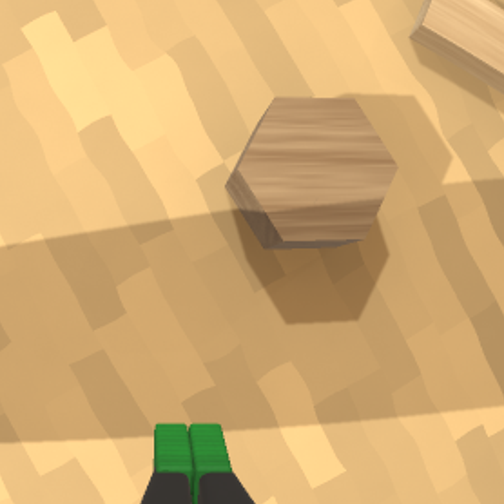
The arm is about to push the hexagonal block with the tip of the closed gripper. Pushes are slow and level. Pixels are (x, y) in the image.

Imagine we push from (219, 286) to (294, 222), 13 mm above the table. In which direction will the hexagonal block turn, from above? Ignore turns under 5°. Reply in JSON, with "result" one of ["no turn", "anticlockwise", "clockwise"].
{"result": "anticlockwise"}
